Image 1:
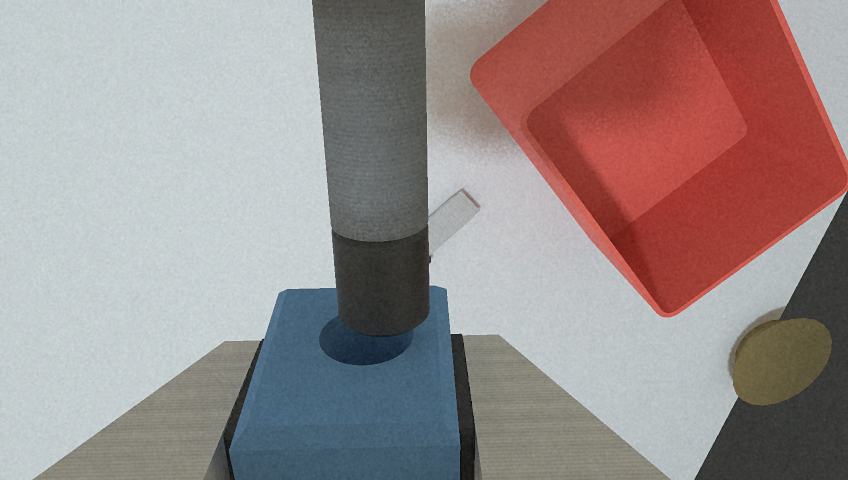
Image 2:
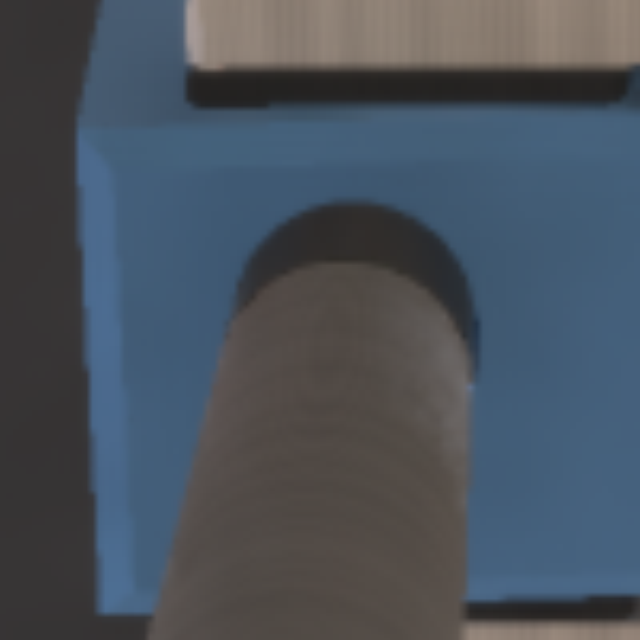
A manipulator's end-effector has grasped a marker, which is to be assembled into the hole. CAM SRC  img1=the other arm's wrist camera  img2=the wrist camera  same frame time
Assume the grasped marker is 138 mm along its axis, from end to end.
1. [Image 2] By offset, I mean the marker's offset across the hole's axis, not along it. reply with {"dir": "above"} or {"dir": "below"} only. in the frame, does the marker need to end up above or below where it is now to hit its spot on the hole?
{"dir": "below"}

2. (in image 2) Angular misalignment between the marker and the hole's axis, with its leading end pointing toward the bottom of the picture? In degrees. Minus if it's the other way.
0

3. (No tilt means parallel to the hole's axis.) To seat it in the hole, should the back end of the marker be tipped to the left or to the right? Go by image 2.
right
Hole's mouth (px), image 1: [366, 335]
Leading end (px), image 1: [384, 316]
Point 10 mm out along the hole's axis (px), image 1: [361, 271]
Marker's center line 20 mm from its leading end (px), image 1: [377, 172]
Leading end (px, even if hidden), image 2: [354, 313]
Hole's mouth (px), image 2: [357, 348]
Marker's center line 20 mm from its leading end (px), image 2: [339, 421]
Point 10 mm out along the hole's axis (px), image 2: [361, 400]
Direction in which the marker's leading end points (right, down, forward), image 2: [-0.02, -0.29, 0.96]
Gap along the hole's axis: 2.9 mm
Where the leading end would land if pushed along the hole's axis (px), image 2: [353, 299]
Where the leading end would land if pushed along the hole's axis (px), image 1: [385, 334]

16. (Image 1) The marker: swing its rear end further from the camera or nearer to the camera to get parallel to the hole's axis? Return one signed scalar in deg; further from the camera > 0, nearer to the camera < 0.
-3

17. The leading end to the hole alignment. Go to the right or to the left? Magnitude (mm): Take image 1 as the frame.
2.5 mm left

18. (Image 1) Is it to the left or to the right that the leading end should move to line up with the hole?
Left
